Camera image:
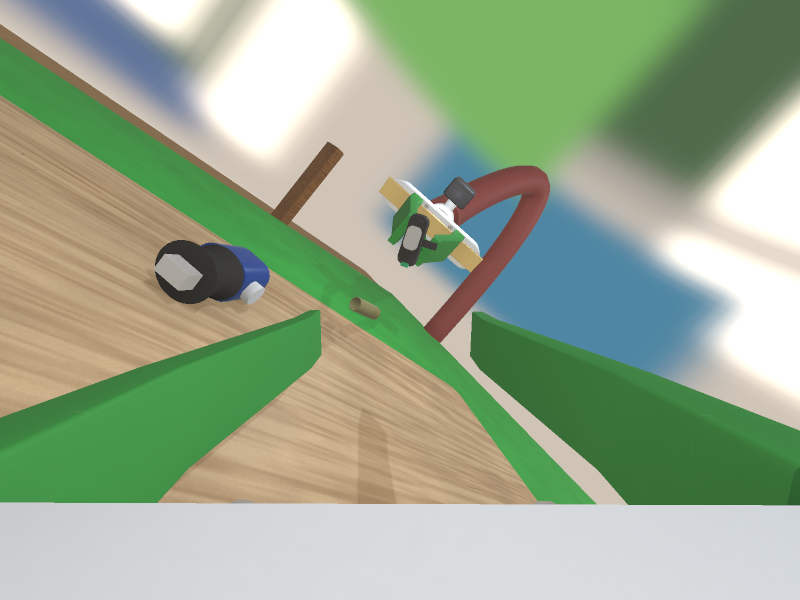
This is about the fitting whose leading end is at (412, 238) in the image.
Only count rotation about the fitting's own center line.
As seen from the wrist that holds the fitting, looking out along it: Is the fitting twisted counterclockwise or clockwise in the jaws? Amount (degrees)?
22° clockwise
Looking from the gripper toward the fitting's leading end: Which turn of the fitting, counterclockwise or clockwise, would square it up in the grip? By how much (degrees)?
22° counterclockwise
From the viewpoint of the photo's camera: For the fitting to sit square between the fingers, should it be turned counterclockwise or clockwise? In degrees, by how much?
22° clockwise
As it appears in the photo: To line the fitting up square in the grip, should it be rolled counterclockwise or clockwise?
clockwise
